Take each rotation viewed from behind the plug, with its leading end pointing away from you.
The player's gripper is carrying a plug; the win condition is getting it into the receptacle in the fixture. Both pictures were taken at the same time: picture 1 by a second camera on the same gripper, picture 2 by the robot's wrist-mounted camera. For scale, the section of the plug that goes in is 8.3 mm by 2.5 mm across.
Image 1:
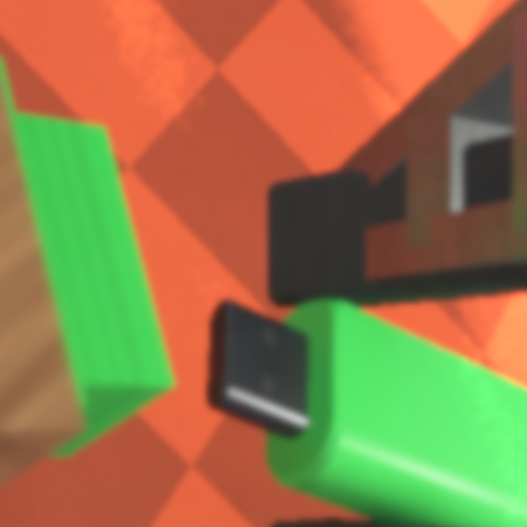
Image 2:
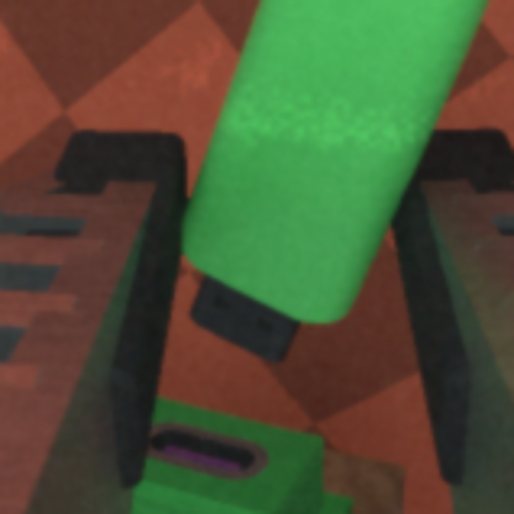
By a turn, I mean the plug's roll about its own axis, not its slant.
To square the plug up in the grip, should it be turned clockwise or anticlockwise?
anticlockwise
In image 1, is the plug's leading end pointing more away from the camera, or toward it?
toward
